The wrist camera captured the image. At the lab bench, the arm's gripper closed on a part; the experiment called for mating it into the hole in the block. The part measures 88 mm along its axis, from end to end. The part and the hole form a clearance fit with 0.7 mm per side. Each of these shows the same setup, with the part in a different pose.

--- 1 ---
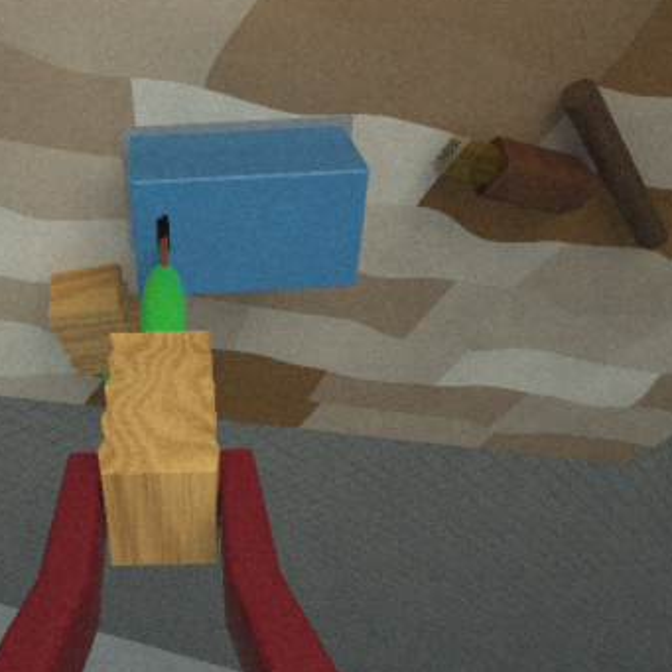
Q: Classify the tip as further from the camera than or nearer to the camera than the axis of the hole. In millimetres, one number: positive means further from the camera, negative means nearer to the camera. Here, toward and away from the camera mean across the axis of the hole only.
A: 3
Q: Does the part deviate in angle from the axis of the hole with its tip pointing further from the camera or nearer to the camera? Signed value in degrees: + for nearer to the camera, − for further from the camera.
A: 1
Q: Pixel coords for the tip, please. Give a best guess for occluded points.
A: (164, 252)
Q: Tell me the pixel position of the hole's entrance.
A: (163, 234)
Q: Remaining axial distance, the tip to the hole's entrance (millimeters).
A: 4 mm

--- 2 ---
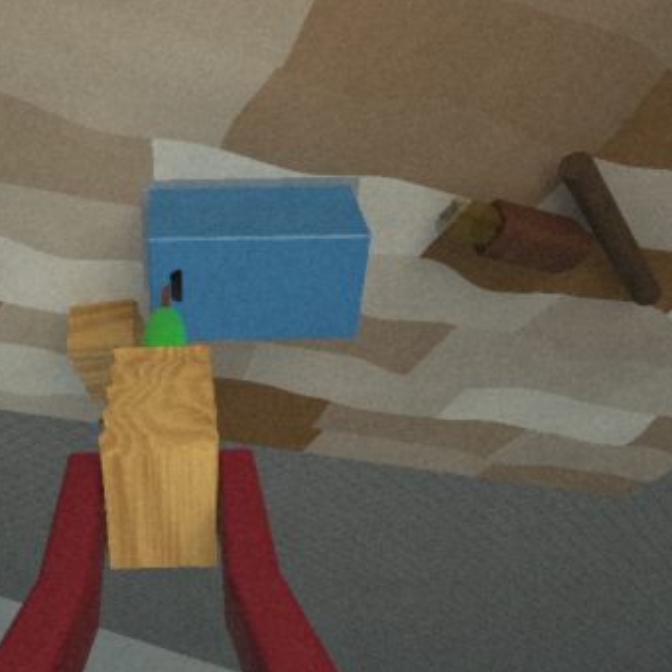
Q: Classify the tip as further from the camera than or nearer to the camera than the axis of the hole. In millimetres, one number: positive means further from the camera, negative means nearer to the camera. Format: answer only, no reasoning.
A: -1
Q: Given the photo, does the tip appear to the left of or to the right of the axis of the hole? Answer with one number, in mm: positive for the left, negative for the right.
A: 3
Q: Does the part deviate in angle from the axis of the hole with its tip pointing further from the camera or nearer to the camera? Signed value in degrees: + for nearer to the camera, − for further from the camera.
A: -11
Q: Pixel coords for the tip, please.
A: (165, 301)
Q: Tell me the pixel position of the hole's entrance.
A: (176, 286)
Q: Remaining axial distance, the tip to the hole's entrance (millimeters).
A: 10 mm

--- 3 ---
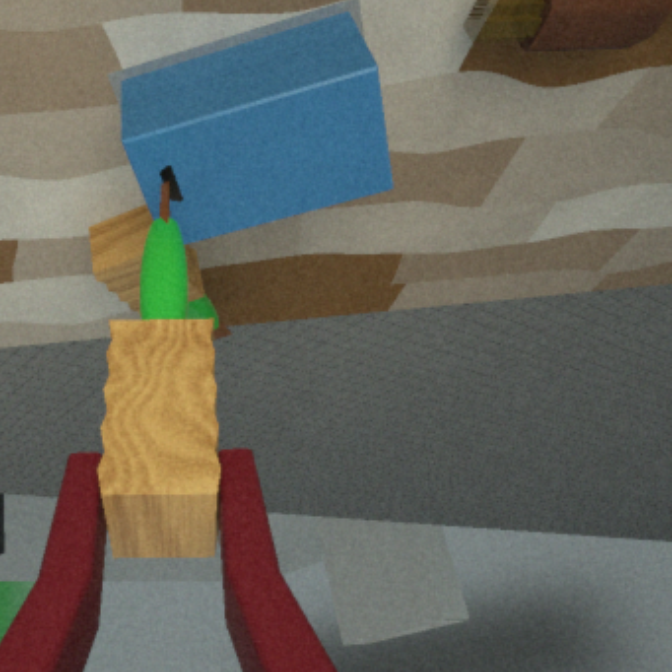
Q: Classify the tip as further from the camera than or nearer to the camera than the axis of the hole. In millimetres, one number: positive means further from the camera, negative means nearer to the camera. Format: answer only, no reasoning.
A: 2
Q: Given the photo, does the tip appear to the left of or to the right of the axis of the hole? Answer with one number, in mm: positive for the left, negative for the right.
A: 2
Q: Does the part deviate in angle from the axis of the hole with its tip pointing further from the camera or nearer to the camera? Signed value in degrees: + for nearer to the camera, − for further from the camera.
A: 4
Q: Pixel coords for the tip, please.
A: (165, 196)
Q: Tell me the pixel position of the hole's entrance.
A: (170, 184)
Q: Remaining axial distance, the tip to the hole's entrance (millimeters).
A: 2 mm

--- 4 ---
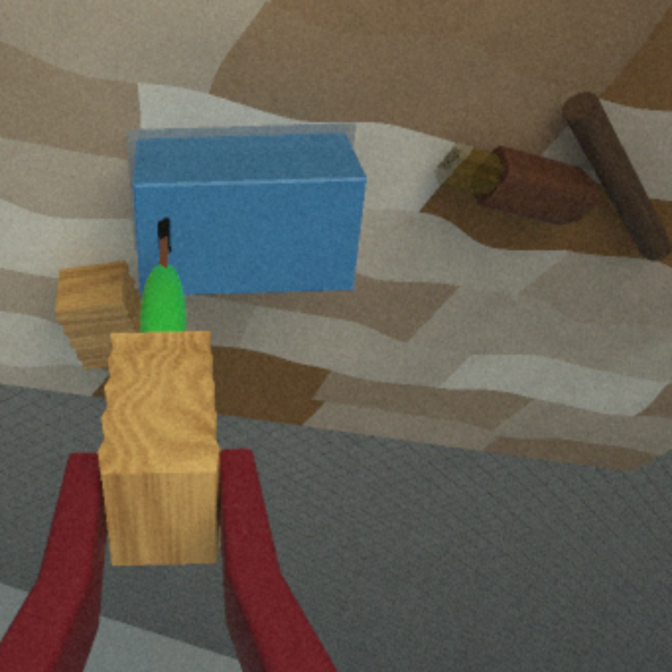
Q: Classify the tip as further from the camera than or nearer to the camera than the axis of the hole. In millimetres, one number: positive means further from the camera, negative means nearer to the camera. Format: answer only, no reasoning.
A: 0
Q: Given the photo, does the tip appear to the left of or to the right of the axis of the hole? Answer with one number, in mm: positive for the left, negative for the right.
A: 0
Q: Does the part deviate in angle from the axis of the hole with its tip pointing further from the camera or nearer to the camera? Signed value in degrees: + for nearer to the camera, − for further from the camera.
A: 0
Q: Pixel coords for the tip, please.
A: (164, 252)
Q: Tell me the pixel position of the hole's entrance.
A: (164, 235)
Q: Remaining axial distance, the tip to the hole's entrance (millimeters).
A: 9 mm

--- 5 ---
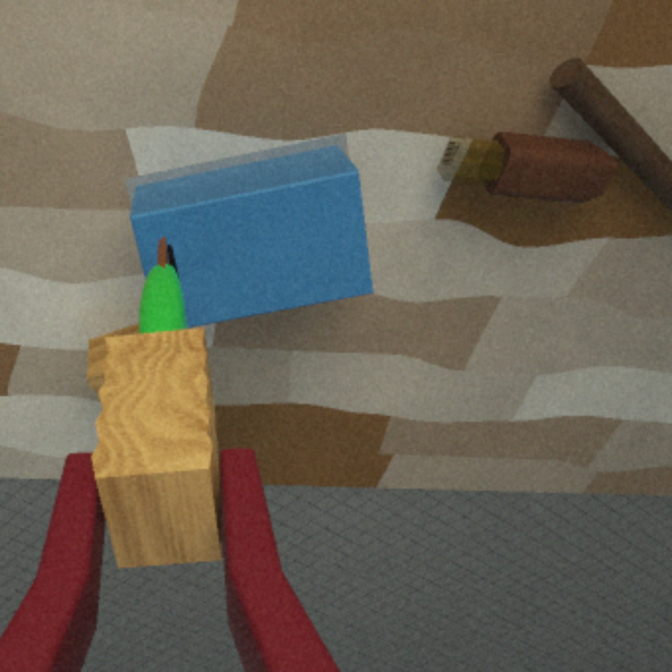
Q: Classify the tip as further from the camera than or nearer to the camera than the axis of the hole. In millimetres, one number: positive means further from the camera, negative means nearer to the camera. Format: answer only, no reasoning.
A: -6
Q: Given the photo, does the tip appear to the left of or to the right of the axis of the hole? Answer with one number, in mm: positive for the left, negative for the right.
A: 2
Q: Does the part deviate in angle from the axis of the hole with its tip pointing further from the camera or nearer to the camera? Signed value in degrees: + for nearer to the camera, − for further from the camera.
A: 11
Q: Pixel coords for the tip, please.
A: (164, 252)
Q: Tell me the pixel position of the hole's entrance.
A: (170, 264)
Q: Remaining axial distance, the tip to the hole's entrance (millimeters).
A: 6 mm

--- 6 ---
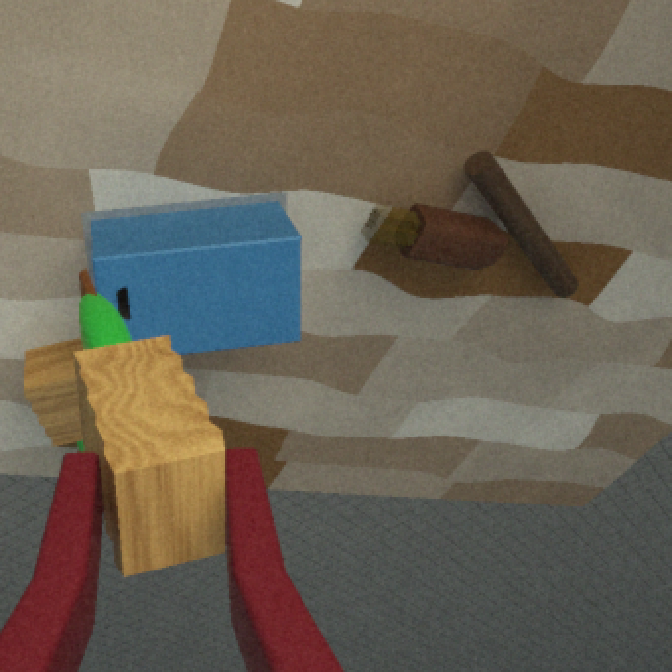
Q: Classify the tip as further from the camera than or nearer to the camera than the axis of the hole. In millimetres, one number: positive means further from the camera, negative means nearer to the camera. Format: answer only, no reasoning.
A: -15
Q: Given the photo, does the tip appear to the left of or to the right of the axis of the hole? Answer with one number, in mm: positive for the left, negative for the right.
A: 11
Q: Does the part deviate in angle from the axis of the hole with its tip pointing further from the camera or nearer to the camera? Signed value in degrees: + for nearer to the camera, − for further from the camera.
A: 1
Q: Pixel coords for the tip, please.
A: (83, 285)
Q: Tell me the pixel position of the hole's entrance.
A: (123, 304)
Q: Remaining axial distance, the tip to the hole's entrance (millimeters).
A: 18 mm

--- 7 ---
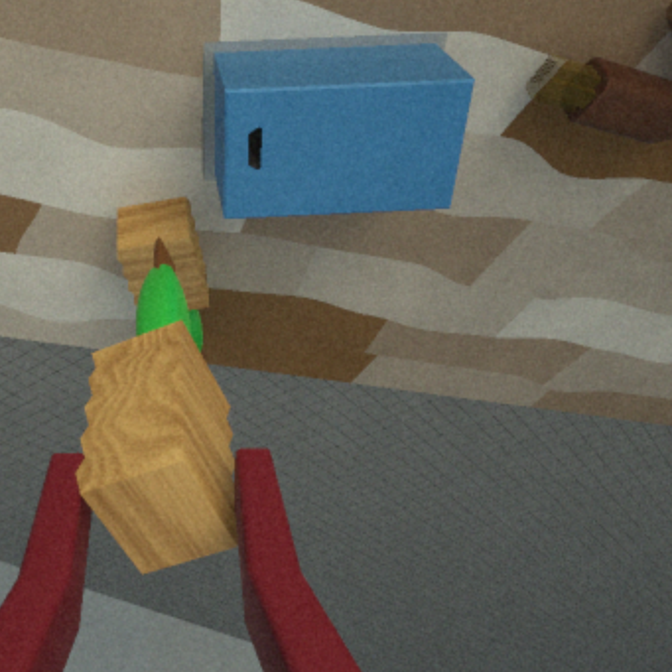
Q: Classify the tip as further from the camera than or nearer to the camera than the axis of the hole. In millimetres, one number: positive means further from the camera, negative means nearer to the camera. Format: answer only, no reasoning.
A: 21
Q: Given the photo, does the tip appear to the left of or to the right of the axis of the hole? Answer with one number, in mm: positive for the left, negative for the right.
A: 28
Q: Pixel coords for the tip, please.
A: (164, 252)
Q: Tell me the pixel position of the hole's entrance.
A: (254, 149)
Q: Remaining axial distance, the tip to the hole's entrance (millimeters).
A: 7 mm

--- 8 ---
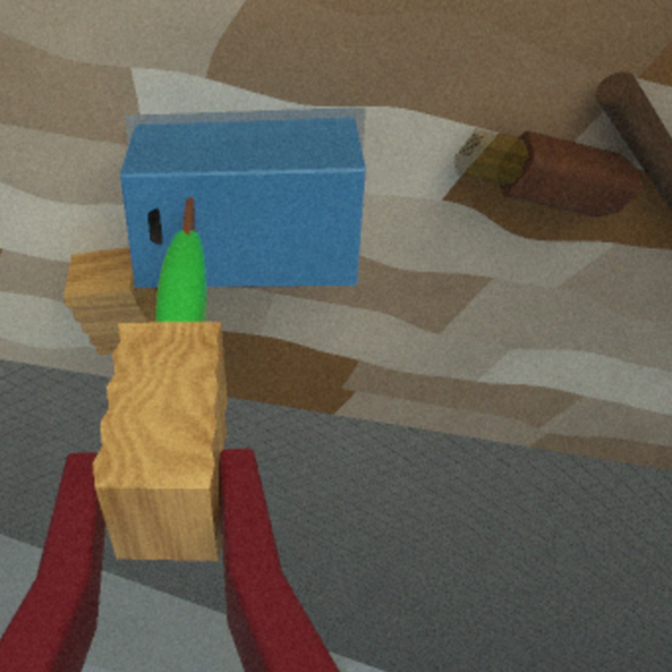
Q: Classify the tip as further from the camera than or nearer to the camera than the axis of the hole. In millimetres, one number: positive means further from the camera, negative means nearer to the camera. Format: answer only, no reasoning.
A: -9
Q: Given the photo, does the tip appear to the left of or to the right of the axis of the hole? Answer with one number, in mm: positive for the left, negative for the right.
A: -8
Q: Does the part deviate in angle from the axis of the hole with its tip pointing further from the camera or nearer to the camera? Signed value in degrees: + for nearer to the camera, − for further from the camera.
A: 7
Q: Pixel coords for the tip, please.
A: (190, 211)
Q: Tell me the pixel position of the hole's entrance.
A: (155, 227)
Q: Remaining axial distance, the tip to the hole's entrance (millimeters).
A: 4 mm
